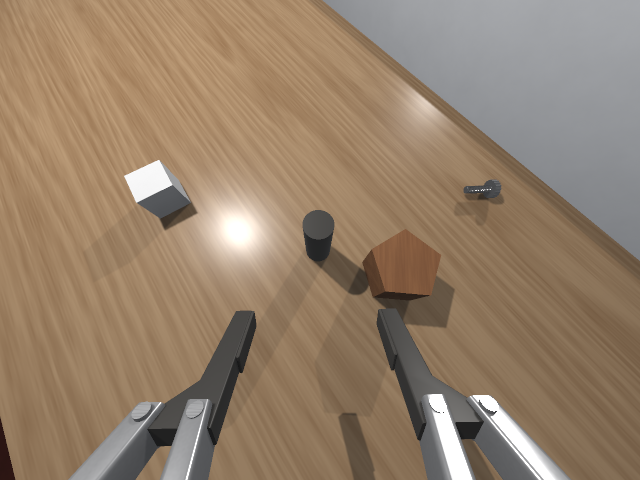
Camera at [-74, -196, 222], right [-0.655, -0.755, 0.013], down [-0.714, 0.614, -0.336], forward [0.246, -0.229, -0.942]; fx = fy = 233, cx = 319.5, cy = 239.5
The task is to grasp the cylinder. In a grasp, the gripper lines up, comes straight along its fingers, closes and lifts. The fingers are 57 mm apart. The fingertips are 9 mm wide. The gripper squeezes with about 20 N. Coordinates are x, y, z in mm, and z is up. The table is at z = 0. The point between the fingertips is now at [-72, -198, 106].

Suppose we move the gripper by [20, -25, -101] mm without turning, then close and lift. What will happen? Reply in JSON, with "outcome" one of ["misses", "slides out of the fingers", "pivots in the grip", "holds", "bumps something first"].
{"outcome": "misses"}
